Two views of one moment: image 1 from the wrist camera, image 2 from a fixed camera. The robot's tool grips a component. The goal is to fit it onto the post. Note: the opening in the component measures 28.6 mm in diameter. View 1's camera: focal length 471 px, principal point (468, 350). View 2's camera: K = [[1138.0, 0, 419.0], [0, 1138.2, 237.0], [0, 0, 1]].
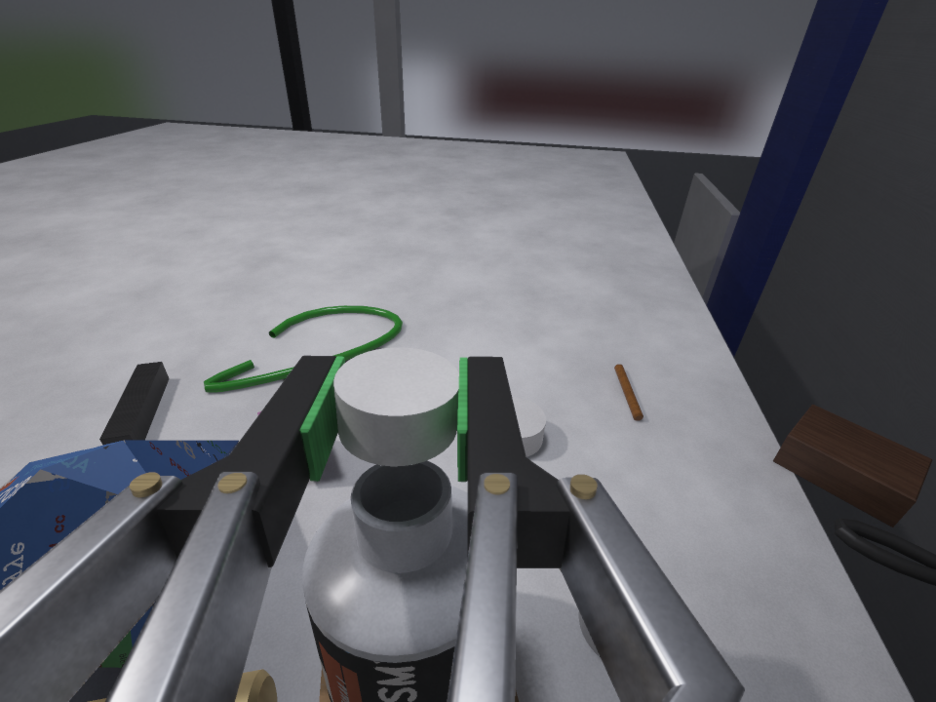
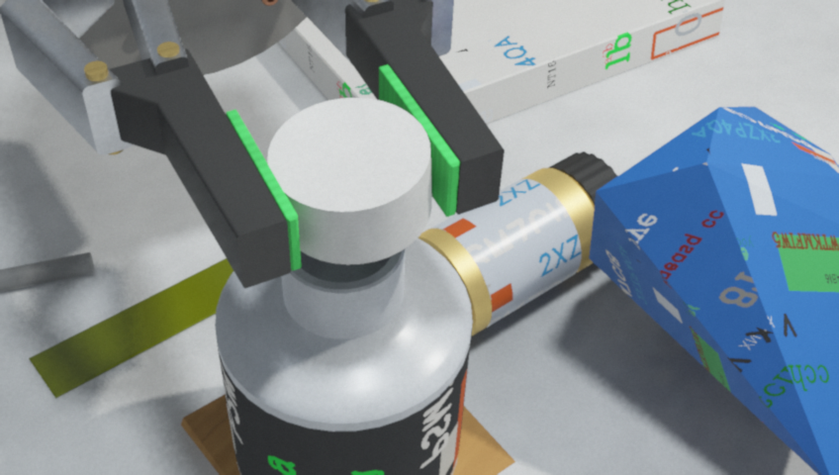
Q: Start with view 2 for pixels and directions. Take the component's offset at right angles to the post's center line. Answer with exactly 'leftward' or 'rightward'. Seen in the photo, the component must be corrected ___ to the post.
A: leftward
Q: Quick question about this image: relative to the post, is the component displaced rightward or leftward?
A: It's displaced rightward.
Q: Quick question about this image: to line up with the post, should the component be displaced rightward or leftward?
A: It should be displaced leftward.
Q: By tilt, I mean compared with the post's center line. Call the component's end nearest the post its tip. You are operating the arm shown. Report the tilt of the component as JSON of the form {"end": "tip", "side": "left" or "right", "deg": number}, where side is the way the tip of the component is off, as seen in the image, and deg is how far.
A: {"end": "tip", "side": "right", "deg": 3.4}
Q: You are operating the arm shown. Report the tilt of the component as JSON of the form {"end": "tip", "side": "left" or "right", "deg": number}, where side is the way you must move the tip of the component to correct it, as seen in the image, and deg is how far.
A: {"end": "tip", "side": "left", "deg": 3.4}
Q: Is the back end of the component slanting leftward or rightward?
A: It slants leftward.
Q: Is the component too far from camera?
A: No
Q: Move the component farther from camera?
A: Yes
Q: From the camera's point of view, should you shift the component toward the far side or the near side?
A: The far side
